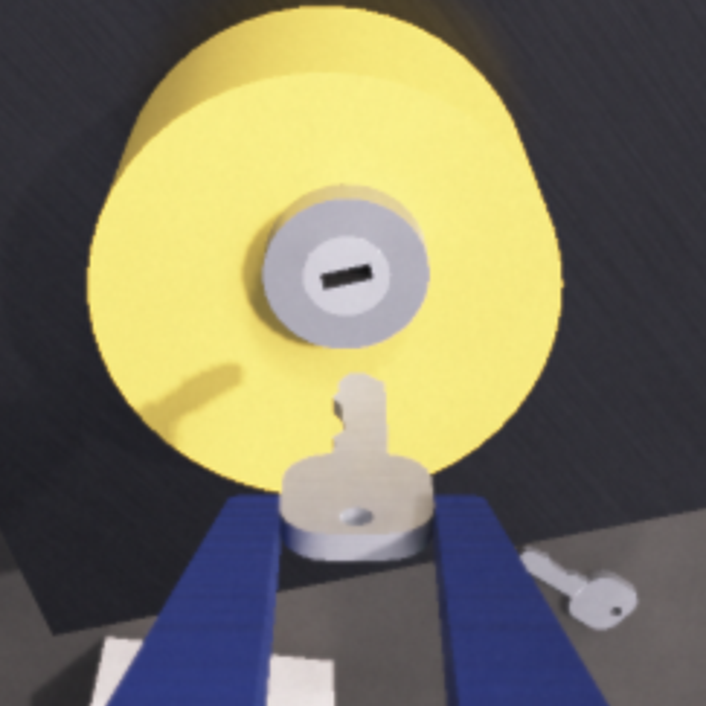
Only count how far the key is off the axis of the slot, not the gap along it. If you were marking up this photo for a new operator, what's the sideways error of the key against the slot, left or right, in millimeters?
Right, 0.9 mm
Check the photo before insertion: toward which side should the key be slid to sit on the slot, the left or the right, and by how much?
The left, 0.9 mm
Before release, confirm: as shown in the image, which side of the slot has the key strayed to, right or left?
Right
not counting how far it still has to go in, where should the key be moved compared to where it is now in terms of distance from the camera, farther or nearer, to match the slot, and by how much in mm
nearer, 4.3 mm
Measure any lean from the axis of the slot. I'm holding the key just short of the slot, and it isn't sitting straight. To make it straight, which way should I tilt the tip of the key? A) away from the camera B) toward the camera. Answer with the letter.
B
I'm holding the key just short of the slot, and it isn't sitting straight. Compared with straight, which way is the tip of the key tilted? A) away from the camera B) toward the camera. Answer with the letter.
A
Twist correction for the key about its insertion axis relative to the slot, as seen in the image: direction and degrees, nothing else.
counterclockwise 13°
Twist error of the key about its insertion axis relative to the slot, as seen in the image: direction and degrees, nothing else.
clockwise 13°
